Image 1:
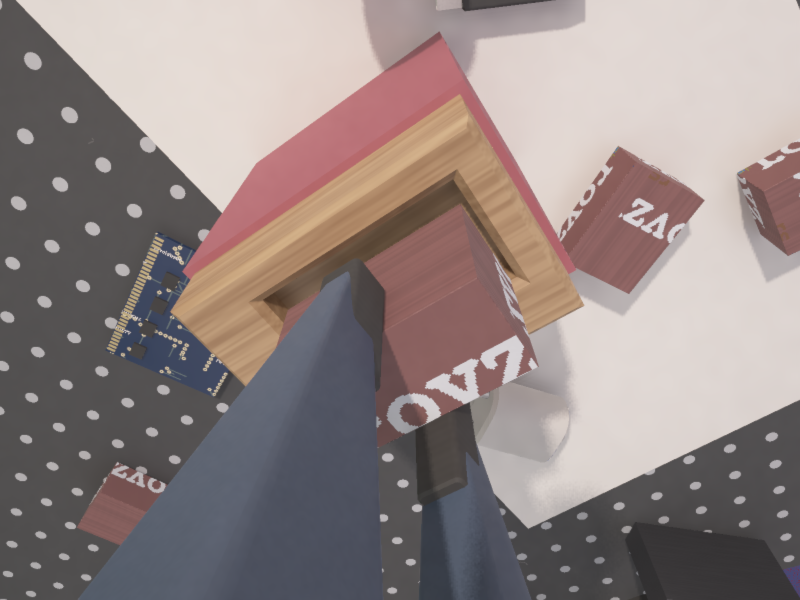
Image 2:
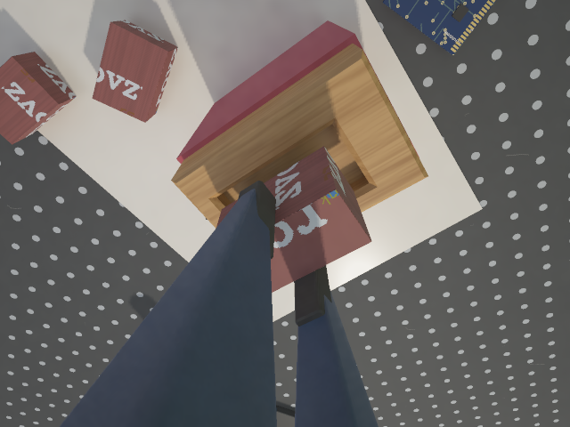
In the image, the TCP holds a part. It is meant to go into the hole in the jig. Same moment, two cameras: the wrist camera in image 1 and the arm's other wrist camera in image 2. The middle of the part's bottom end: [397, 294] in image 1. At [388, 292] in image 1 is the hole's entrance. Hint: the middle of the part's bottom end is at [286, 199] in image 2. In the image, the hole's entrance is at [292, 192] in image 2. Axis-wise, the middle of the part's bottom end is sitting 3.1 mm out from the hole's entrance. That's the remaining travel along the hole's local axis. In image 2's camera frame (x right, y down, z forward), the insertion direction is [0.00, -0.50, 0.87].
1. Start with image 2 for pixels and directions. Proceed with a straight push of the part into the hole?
Yes. It's lined up and straight, so guide it straight in.
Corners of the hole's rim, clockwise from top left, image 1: [260, 304], [453, 182], [518, 281], [334, 384]
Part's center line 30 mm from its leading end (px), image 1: [396, 379]
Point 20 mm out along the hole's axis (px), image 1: [386, 343]
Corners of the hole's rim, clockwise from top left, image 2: [215, 199], [333, 125], [370, 185], [258, 247]
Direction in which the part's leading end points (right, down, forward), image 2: [0.00, -0.50, 0.87]
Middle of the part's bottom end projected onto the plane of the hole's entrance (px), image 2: [286, 195]
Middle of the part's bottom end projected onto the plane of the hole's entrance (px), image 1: [397, 287]
